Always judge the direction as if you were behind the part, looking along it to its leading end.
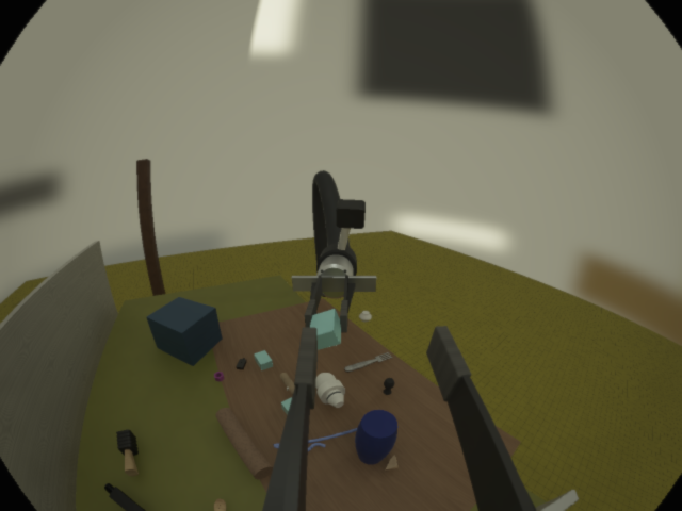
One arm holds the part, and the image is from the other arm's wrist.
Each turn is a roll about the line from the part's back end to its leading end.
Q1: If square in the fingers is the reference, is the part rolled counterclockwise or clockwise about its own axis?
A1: Clockwise
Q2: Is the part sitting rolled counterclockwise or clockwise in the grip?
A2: Clockwise
